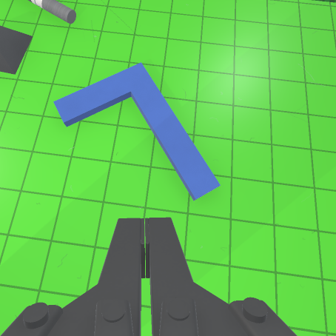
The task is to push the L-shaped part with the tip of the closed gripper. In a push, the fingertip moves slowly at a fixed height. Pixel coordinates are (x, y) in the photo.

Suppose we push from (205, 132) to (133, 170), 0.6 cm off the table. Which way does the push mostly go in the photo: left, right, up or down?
left

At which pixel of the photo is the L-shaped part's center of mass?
(141, 117)

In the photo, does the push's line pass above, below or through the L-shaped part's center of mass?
Below it

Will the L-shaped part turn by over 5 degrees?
Yes
